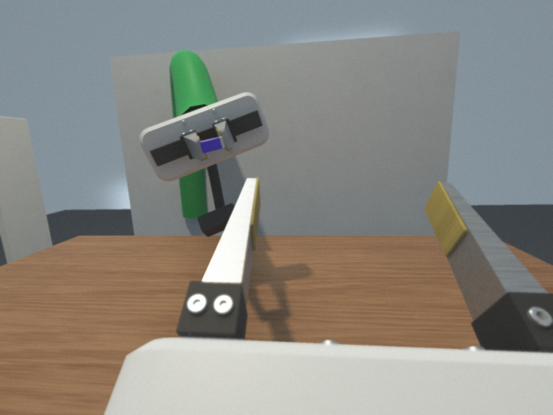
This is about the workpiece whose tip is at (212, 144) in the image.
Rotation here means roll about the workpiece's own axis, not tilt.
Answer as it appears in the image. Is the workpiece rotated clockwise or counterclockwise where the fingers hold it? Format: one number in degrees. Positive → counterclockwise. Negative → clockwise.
-7.2
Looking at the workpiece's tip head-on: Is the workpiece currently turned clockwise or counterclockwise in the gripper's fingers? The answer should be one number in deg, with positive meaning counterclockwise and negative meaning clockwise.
-7.2
